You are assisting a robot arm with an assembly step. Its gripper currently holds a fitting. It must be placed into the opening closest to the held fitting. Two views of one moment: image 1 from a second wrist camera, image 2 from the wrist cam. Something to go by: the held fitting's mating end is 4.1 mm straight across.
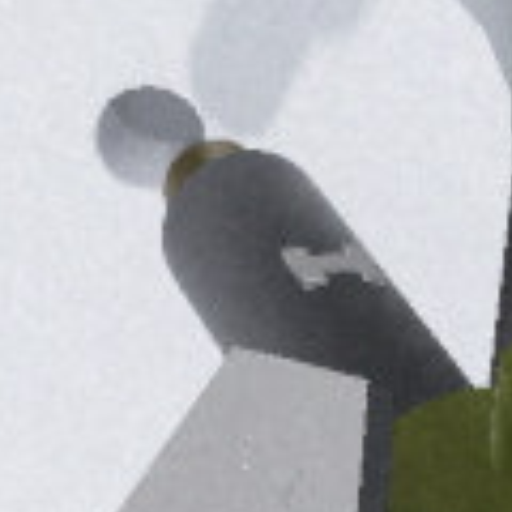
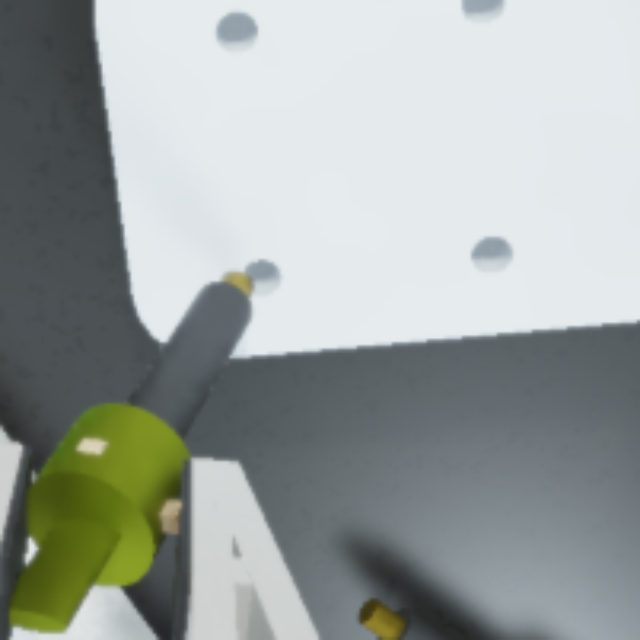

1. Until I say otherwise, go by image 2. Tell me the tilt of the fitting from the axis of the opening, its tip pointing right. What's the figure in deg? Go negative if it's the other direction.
20

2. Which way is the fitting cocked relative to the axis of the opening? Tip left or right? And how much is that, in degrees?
20 degrees right

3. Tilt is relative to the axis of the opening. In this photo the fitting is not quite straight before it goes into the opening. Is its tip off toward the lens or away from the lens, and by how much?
Toward the lens, 5°

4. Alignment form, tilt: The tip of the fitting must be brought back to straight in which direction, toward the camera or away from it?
The tip must be brought back 5° away from the camera.

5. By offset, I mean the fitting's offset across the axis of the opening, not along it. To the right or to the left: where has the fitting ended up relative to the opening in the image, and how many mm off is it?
To the left, 2.7 mm

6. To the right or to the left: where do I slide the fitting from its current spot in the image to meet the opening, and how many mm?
To the right, 2.7 mm
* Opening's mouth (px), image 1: (150, 139)
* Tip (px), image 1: (211, 185)
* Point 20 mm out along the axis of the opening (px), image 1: (88, 375)
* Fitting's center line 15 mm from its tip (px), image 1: (319, 336)
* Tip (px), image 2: (237, 285)
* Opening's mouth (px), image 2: (261, 278)
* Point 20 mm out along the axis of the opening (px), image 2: (272, 360)
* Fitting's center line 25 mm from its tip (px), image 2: (160, 411)
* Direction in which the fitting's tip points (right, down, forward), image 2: [0.41, -0.45, 0.79]
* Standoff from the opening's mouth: 2.5 mm
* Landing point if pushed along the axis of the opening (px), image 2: (236, 276)
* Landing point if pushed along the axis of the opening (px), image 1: (217, 158)

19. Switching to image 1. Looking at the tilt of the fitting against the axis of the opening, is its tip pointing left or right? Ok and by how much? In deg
19 degrees left

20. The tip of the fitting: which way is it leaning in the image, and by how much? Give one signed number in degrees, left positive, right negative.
19°

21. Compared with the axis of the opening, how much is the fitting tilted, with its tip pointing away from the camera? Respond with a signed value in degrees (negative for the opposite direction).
8
